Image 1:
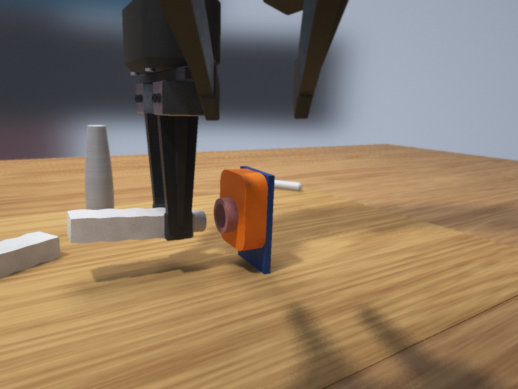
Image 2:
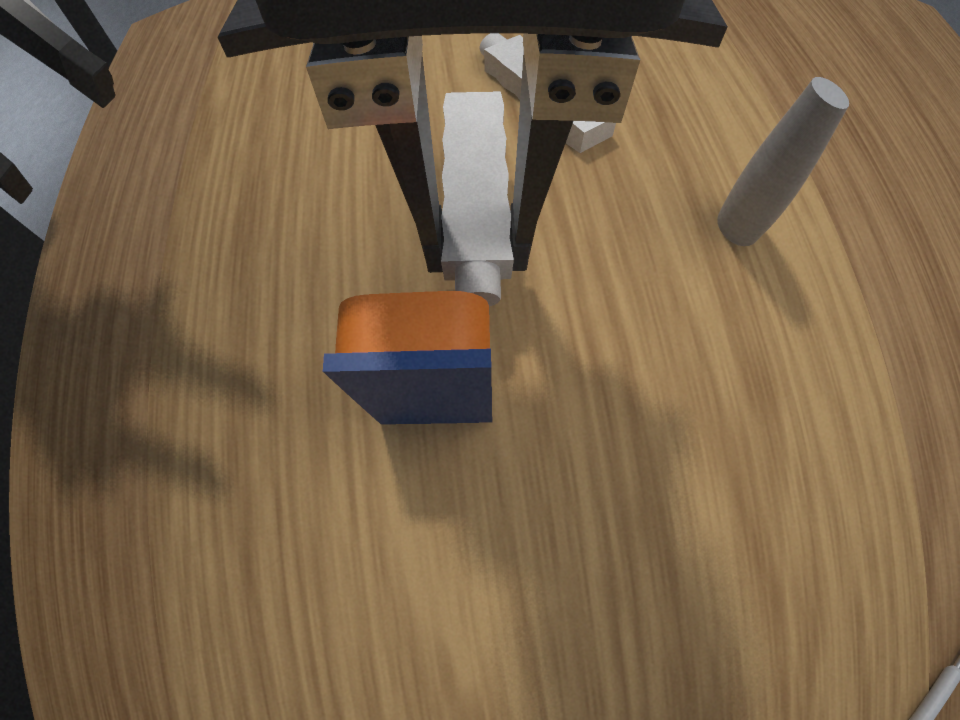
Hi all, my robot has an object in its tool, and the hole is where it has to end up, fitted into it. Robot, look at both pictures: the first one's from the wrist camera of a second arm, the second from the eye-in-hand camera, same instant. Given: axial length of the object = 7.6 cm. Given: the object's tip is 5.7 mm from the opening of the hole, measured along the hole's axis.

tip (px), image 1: (202, 220)
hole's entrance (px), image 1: (220, 215)
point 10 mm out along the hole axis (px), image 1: (204, 217)
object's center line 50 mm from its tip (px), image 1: (119, 224)
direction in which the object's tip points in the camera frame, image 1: [0.87, -0.01, 0.49]
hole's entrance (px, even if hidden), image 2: (427, 311)
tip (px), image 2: (478, 300)
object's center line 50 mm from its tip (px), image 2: (474, 160)
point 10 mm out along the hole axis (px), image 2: (427, 278)
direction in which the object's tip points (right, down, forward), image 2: [0.02, 0.97, -0.25]
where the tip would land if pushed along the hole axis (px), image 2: (478, 318)
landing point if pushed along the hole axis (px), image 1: (211, 219)
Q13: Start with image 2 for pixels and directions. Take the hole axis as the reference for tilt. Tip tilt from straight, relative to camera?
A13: 3.7° away from the camera.
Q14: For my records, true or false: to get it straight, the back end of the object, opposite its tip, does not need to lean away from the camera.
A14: False
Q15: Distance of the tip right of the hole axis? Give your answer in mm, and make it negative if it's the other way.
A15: 14
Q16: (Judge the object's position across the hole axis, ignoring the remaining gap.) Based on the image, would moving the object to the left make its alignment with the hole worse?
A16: No
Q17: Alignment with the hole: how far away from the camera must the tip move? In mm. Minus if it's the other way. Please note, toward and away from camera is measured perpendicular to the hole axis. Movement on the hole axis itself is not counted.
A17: -5
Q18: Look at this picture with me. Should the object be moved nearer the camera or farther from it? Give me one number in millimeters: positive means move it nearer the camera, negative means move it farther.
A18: +5 mm
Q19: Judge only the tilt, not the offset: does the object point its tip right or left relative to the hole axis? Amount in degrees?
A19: right, 0.4°
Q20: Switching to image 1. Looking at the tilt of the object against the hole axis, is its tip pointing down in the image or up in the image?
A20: down
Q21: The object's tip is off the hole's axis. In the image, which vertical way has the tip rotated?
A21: Down
